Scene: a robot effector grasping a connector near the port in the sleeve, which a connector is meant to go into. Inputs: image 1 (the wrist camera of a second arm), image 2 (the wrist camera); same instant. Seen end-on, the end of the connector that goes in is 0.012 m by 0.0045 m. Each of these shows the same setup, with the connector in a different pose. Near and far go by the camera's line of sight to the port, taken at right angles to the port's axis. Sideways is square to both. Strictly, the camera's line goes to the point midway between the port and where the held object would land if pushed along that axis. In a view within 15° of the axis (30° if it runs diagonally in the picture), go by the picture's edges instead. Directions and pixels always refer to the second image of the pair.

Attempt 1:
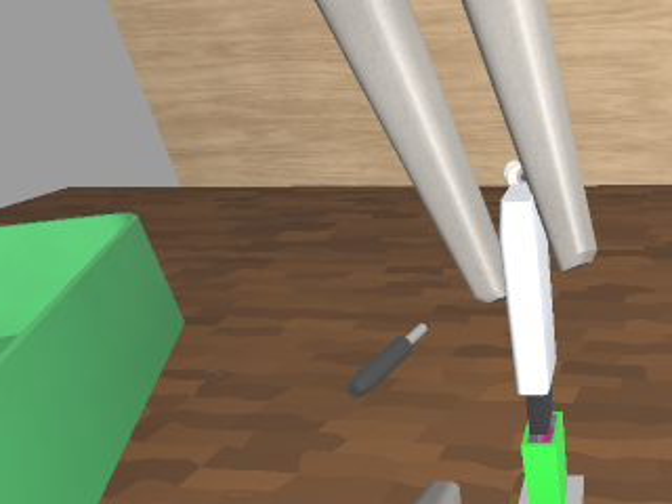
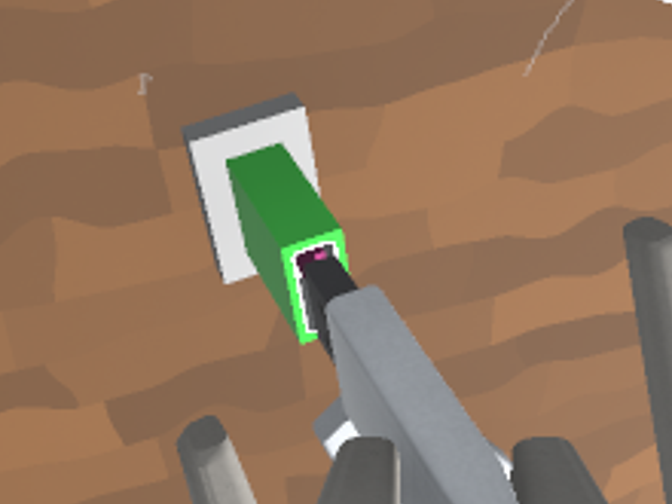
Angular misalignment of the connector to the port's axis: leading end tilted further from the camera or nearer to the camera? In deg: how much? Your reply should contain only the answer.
0.0°
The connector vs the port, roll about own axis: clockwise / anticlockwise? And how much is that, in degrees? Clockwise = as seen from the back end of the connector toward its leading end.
0.0°
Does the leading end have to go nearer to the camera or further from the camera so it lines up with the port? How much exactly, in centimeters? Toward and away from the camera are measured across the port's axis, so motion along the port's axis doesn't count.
0.01 cm further
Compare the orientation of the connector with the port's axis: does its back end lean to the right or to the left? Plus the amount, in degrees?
0.0°
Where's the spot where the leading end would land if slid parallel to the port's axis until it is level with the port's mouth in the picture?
[320, 287]

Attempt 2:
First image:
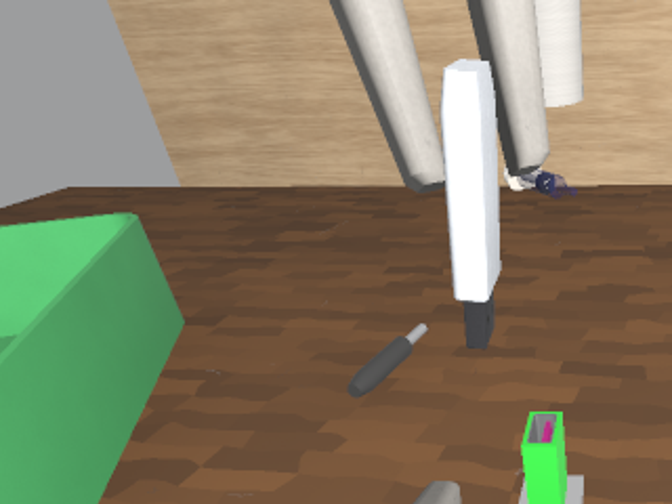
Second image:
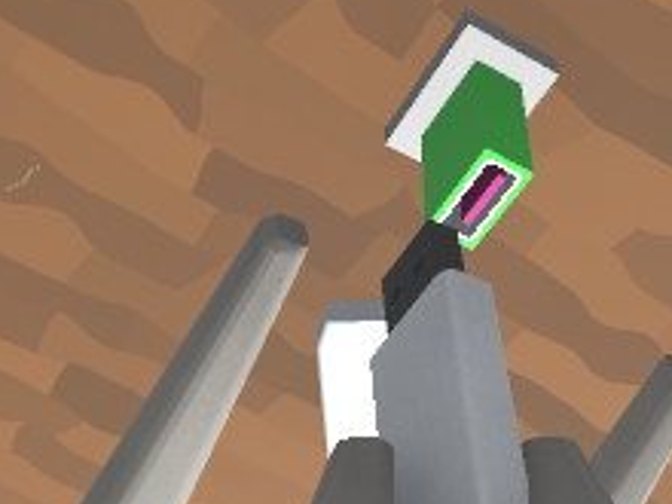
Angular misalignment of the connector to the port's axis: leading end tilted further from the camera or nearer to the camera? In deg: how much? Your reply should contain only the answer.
4.6° nearer
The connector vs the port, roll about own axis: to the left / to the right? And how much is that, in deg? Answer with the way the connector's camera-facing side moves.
0.6° left
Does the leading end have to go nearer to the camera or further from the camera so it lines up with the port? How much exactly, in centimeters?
0.94 cm further
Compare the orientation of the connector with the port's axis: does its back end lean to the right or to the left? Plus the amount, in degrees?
3.7° right
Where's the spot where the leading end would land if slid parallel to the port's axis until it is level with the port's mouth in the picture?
[414, 151]

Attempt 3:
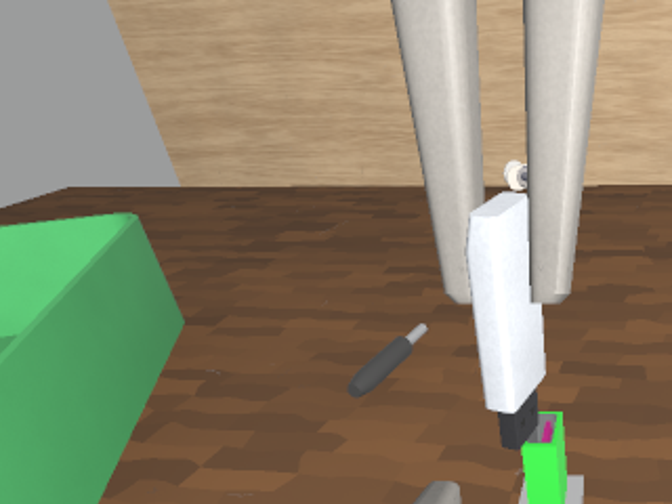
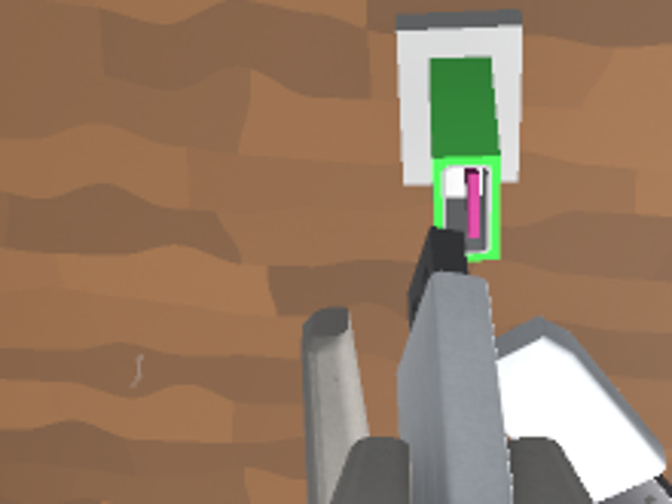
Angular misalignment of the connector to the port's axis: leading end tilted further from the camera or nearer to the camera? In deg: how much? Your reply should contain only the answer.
2.5° nearer
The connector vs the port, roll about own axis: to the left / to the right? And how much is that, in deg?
16.4° right
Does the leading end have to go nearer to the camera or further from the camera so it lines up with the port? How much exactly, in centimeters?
0.64 cm nearer
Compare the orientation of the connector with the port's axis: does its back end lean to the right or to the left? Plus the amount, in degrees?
1.8° right
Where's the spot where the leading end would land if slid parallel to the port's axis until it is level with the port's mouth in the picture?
[434, 253]

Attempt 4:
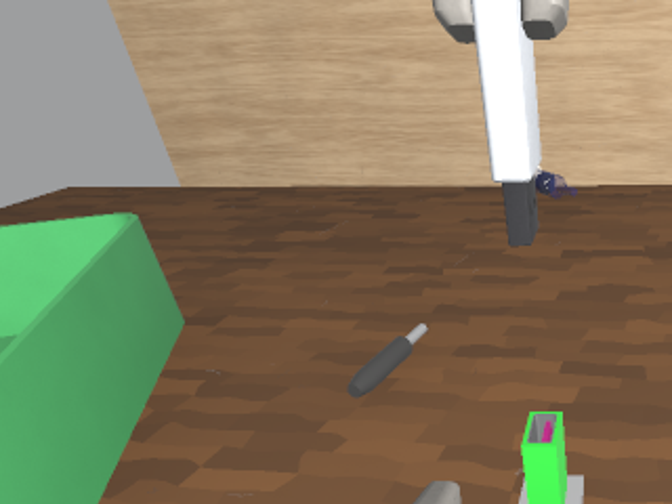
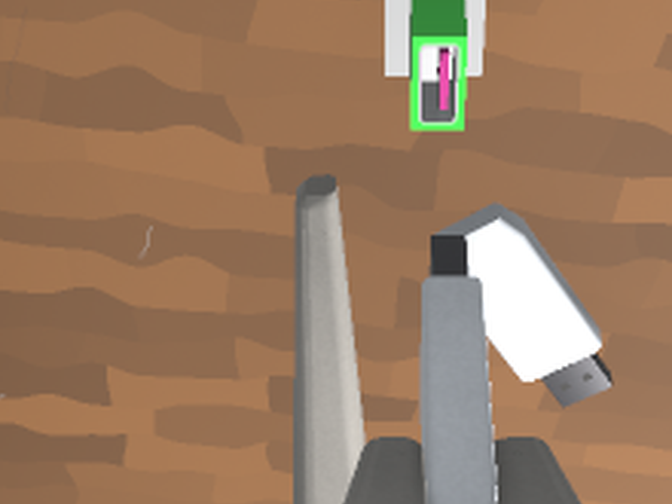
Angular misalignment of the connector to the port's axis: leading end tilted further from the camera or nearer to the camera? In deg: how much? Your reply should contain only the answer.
0.0°
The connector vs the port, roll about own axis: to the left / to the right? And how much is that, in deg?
0.0°
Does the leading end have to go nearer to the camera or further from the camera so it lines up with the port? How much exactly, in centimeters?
0.00 cm
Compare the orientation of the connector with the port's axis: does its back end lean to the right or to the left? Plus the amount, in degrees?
0.0°
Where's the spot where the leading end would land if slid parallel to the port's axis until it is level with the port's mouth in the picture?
[438, 84]

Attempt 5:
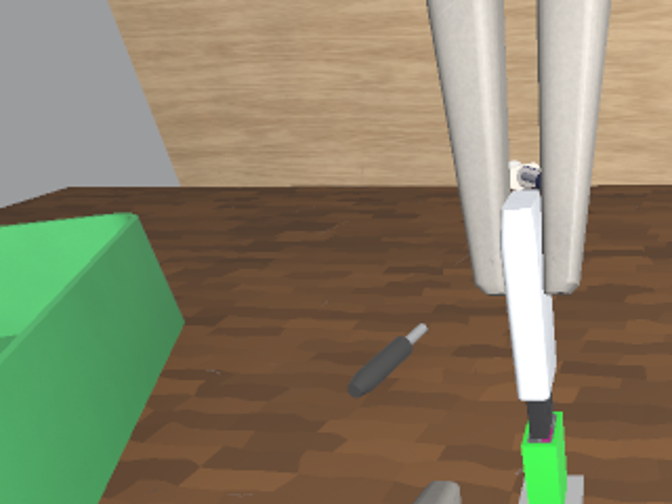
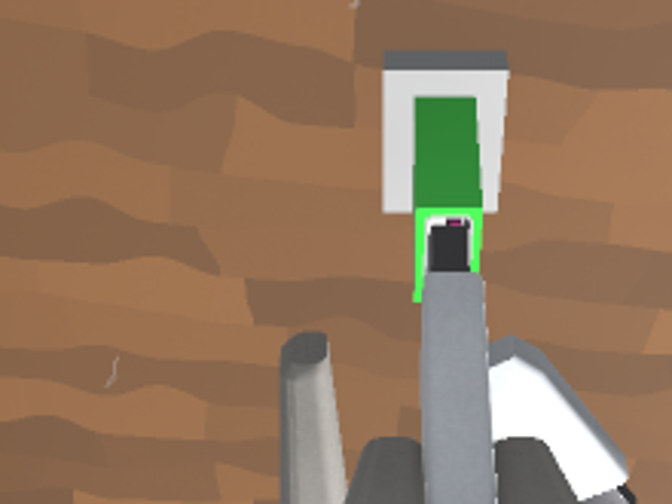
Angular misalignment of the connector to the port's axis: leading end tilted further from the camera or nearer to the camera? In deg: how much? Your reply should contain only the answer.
0.2° further
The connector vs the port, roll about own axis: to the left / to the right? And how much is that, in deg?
0.0°
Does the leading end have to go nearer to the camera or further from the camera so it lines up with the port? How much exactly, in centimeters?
0.00 cm
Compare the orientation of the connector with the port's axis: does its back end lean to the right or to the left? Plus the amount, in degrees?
0.0°
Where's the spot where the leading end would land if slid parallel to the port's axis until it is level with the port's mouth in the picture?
[447, 256]
